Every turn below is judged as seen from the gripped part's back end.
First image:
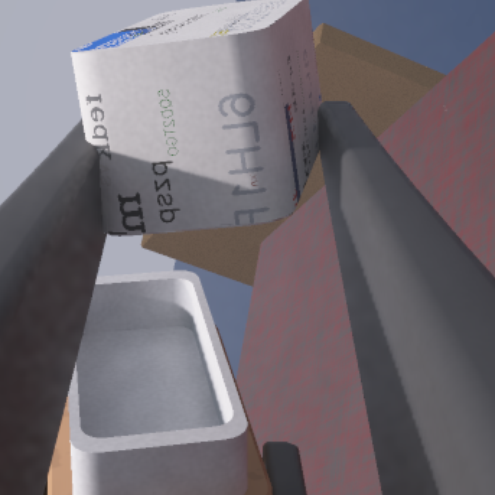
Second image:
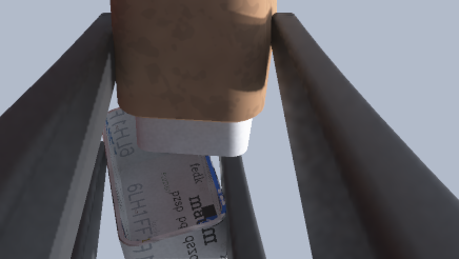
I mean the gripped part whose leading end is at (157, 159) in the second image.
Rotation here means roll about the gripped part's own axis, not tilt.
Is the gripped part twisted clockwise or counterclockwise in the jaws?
clockwise
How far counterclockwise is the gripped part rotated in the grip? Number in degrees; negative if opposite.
-10.0
